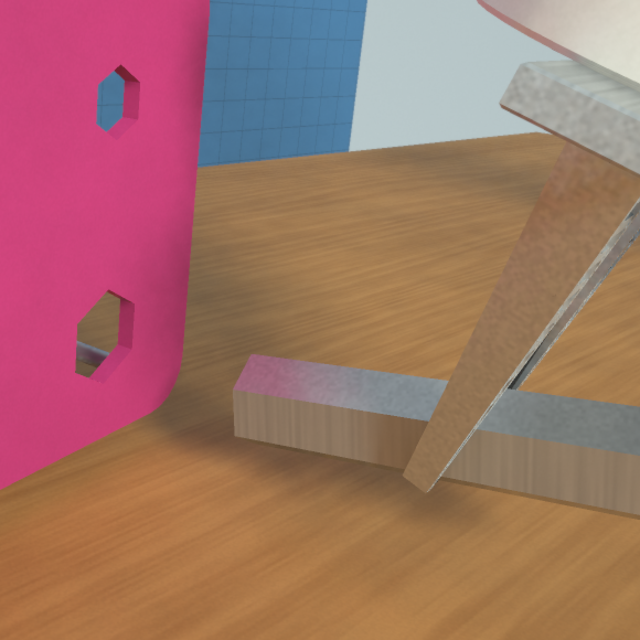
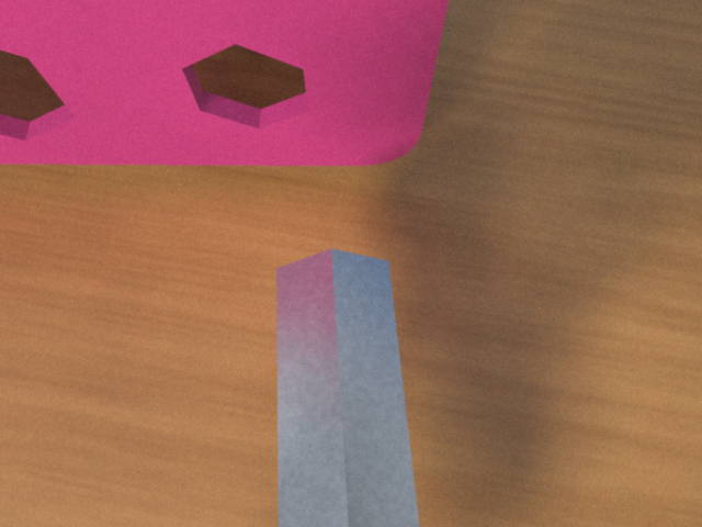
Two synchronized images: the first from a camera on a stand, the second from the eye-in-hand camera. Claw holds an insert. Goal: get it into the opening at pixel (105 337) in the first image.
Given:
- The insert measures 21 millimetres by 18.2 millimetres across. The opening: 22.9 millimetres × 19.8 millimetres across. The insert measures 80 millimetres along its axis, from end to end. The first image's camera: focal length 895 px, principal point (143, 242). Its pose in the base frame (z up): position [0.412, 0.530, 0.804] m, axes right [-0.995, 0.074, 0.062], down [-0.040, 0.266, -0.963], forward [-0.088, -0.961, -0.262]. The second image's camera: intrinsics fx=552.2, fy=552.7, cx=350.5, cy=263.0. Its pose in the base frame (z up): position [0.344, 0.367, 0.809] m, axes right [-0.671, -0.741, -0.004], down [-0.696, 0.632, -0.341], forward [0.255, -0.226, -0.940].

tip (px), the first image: (253, 399)
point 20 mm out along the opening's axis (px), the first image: (176, 362)
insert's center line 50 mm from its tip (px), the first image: (487, 438)
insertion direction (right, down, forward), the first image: [-0.78, -0.21, 0.59]
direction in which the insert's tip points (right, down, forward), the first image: [-0.83, -0.05, 0.56]
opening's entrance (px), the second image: (248, 91)
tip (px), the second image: (333, 279)
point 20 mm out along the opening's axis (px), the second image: (239, 195)
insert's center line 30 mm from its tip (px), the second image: (345, 464)
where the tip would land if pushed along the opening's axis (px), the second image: (336, 124)
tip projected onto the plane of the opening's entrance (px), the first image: (144, 359)
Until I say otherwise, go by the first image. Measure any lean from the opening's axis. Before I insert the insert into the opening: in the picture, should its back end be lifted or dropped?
Dropped
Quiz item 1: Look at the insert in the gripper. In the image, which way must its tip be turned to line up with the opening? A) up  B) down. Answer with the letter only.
A
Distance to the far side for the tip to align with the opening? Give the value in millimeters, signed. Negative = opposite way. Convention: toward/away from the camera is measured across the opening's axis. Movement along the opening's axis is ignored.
-18
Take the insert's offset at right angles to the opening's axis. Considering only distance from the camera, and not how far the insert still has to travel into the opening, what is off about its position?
It is too far from the camera
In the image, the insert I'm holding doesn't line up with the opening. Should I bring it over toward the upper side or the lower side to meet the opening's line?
upper
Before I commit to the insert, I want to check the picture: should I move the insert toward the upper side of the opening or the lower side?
Move it toward the upper side in the picture.
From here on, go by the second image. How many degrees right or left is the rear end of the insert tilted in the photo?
3° right.
